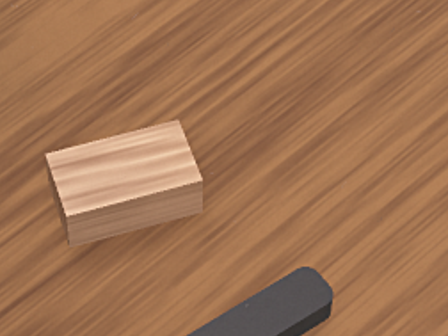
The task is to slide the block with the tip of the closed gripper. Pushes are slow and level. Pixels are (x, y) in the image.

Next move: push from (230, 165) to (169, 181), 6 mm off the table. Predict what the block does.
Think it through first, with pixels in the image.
In the image, it goes mostly left.
The center of mass is at (124, 183). Projected to the push's height, it's at (124, 192).
The push's line passes through the center of mass.
Pushing left, through the center of mass, slides it with almost no turn.
Answer: It slides along with almost no turn.
